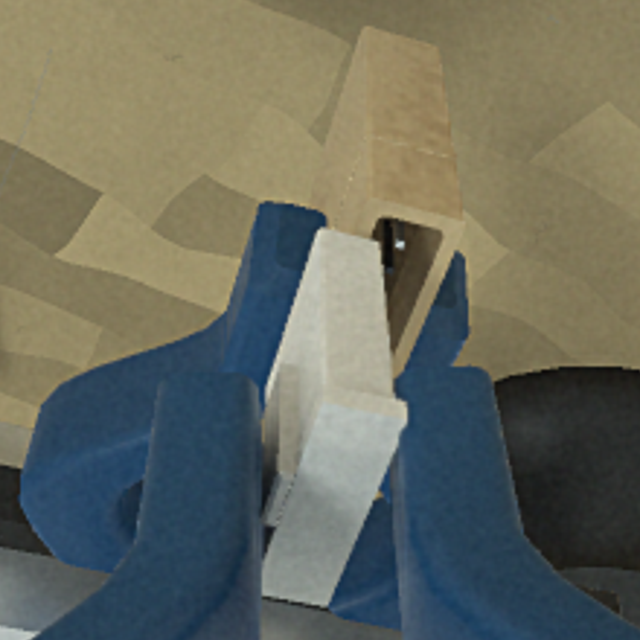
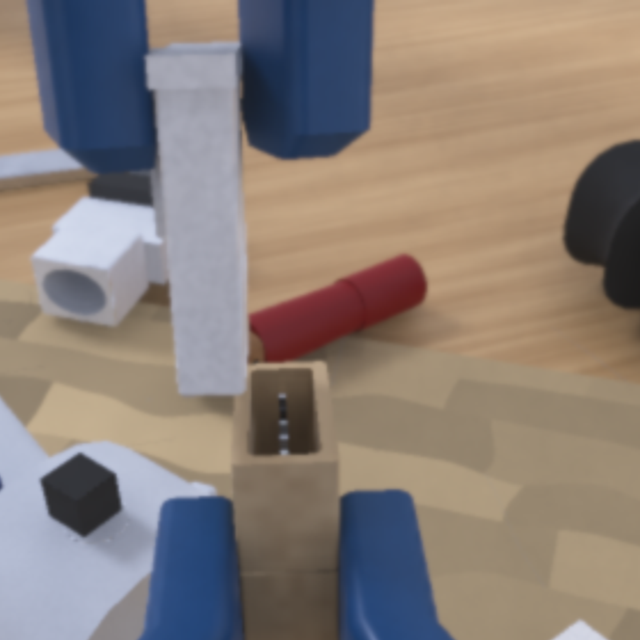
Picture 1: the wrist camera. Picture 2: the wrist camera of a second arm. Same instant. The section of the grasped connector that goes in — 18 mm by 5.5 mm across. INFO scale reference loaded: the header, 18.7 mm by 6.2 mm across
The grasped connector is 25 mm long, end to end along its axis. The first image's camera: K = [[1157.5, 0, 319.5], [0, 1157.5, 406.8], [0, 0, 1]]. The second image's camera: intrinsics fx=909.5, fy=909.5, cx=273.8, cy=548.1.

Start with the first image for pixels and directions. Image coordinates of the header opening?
[379, 305]
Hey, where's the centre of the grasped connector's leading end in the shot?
[320, 318]
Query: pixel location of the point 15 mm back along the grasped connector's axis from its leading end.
[323, 427]
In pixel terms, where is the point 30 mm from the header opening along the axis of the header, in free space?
[389, 547]
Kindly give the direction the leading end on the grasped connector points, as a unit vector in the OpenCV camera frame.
[-0.01, -0.63, 0.78]
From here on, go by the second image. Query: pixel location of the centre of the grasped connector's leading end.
[216, 359]
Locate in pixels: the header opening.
[282, 407]
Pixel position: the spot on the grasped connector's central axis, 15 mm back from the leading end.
[207, 182]
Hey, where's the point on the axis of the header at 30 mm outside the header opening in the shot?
[269, 36]
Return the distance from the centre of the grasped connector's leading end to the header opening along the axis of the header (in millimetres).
4.8 mm
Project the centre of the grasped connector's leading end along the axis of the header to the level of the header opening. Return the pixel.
[220, 408]
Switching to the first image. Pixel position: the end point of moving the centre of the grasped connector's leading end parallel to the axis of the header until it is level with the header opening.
[321, 287]
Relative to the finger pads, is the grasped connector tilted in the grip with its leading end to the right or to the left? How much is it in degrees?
0.0°
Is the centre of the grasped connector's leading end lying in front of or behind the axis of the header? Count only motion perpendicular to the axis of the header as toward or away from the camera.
In front
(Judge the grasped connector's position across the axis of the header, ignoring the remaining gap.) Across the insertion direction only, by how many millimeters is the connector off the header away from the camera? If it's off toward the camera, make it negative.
-2.2 mm
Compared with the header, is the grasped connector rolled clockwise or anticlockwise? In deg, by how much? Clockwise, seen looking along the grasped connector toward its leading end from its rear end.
Anticlockwise, 0.1°
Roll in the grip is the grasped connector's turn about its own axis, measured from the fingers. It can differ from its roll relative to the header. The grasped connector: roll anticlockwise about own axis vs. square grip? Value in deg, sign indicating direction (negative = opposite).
-17.4
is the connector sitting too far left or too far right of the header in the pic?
too far left
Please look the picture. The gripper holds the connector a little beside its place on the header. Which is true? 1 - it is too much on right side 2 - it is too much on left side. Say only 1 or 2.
2
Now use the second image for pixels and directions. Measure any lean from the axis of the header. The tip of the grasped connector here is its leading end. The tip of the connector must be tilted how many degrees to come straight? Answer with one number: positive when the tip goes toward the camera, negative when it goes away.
-2.4°
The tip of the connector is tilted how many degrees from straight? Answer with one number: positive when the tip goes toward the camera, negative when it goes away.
+2.4°
